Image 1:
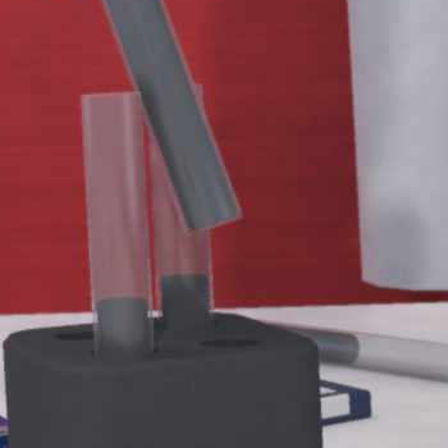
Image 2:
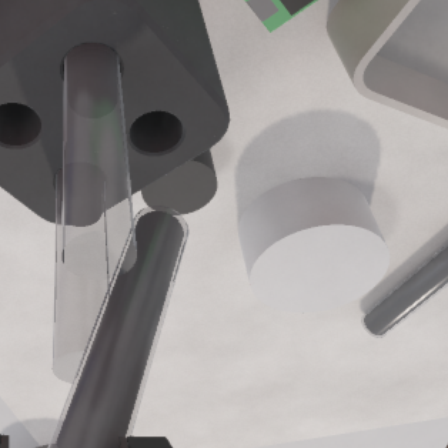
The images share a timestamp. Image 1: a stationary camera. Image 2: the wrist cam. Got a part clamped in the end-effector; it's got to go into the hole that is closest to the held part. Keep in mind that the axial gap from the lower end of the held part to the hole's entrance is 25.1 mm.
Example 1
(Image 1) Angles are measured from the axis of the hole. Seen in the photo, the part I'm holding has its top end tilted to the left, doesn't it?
Yes
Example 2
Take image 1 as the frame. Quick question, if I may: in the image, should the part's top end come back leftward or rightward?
It should come back 17° rightward.
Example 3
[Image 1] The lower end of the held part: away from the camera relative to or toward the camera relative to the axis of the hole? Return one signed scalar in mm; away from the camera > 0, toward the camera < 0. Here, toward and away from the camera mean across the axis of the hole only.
-4.8
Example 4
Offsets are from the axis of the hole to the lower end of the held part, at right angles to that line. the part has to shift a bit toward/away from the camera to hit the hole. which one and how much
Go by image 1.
away, 4.8 mm
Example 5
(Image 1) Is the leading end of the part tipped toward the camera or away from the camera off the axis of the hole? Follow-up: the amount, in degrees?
7° toward
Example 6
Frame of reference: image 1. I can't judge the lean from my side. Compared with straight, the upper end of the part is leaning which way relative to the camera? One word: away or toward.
away
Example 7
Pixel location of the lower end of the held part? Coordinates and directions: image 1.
[215, 227]
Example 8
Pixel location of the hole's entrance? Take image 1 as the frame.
[231, 341]
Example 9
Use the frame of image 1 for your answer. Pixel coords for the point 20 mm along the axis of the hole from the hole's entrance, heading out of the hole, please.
[226, 248]
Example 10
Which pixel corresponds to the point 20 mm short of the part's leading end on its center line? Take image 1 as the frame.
[182, 137]
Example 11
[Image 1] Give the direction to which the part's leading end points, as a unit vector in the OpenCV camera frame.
[0.32, 0.94, -0.15]
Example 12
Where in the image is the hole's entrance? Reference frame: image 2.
[156, 134]
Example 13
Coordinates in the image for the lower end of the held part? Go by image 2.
[161, 224]
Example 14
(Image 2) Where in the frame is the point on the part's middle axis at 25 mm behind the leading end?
[133, 311]
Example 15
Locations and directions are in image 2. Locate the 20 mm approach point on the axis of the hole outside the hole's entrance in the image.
[164, 191]
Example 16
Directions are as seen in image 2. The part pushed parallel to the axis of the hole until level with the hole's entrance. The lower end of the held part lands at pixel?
[152, 150]
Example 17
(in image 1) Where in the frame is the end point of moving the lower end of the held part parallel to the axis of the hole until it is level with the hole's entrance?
[221, 345]
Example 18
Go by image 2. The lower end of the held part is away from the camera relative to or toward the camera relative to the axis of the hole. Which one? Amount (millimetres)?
5.0 mm away
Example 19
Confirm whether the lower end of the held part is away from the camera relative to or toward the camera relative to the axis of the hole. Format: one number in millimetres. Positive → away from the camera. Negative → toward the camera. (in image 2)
5.0
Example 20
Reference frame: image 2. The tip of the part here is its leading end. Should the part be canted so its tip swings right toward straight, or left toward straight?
Left
